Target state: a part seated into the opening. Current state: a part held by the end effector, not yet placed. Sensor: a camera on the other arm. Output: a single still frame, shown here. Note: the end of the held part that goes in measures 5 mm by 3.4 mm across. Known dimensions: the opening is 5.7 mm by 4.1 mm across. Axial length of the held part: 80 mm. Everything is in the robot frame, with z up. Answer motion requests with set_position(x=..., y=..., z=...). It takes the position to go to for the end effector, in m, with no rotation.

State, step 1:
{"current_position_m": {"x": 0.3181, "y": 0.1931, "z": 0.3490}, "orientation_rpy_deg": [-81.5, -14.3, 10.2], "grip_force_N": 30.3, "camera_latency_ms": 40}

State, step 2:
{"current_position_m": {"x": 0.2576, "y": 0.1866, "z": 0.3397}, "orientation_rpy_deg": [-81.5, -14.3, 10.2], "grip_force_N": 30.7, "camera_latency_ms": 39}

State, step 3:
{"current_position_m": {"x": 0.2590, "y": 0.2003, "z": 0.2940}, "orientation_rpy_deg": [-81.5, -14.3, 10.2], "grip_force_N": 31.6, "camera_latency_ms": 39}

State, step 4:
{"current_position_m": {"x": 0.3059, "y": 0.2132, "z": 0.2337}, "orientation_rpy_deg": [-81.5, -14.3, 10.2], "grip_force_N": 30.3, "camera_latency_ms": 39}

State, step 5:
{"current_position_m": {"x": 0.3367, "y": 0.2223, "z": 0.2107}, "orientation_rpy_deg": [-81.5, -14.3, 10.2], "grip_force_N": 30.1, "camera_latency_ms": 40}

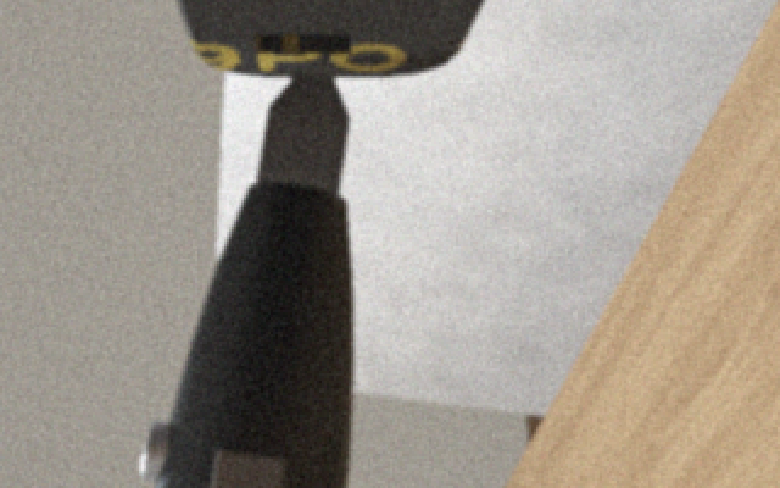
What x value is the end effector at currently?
0.3367
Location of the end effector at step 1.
{"x": 0.3181, "y": 0.1931, "z": 0.3490}
